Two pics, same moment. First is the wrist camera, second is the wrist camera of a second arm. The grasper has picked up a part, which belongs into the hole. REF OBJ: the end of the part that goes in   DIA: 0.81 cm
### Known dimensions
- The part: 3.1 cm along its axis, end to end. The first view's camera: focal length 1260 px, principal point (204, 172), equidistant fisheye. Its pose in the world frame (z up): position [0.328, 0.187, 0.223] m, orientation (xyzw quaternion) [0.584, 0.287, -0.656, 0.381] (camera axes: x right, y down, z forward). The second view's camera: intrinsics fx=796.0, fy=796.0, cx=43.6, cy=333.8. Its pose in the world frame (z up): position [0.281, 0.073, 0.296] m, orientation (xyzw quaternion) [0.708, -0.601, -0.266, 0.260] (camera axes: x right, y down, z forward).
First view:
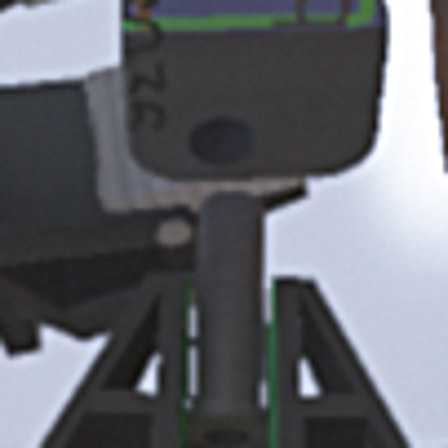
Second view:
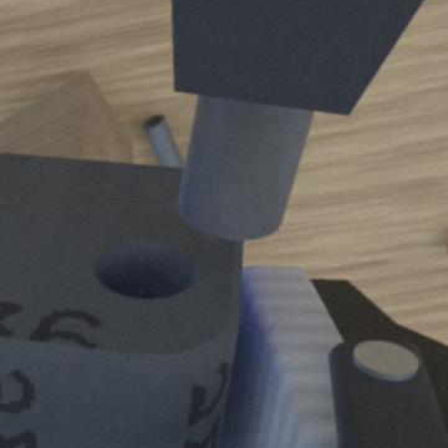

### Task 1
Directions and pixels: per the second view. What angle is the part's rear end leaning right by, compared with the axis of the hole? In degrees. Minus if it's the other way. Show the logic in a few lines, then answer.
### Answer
Leading end at (230, 209)
10 mm back along its center line: (259, 88)
If it were straight, that would be at (248, 83)
The difference has a component of 11.1 px right
At about 14.78 px/mm, that's 11.1 / 14.78 = 0.8 mm
Its rear end leans asin(0.8 / 10) = 5° that way, so its leading end points left
Final answer: 5
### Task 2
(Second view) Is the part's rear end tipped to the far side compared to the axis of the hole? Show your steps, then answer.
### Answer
If it were straight, the part would be seen about 61° from end-on
It's seen about 58° from end-on
Its rear end leans 61 - 58 = 3° to the near side, so its leading end points to the far side
Final answer: no
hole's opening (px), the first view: (222, 142)
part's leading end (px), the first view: (232, 210)
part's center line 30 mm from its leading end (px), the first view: (227, 429)
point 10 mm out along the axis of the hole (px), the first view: (225, 203)
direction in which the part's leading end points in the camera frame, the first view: [0.03, -0.78, 0.63]
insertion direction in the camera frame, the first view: [-0.03, -0.73, 0.68]
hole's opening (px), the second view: (144, 268)
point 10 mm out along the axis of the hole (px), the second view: (152, 157)
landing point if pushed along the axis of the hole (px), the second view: (221, 270)
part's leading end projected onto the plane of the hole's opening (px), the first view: (230, 176)
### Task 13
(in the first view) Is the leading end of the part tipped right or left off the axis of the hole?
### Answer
right
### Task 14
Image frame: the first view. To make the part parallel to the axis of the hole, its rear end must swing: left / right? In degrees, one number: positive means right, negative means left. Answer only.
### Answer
4
